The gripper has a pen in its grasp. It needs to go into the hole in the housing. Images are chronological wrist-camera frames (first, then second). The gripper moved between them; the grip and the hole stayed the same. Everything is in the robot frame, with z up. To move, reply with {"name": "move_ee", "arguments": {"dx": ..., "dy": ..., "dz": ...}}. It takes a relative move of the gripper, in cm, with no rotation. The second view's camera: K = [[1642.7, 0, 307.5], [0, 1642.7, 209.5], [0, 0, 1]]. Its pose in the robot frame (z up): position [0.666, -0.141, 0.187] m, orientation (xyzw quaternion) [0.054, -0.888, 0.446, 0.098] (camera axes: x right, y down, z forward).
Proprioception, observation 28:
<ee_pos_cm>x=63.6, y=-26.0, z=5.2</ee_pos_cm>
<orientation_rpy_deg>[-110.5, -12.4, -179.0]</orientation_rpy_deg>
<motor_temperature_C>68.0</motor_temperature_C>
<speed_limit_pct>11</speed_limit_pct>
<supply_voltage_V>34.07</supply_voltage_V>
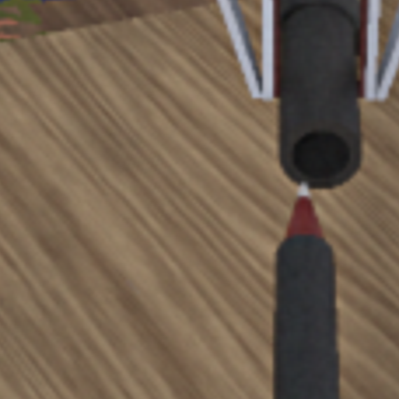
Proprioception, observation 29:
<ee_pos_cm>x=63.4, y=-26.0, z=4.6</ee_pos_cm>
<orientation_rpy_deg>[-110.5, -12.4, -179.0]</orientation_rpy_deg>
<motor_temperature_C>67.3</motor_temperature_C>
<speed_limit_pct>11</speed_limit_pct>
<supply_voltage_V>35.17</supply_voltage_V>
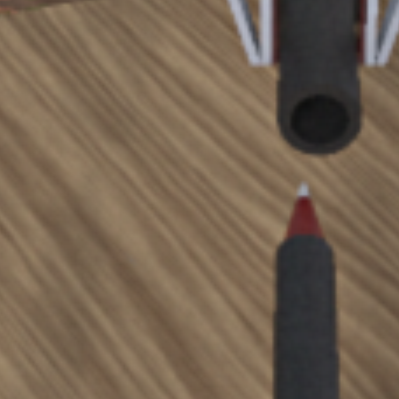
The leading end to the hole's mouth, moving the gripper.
{"name": "move_ee", "arguments": {"dx": -0.2, "dy": -1.3, "dz": 0.4}}
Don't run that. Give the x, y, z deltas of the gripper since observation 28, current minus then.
x=-0.2, y=0.0, z=-0.6
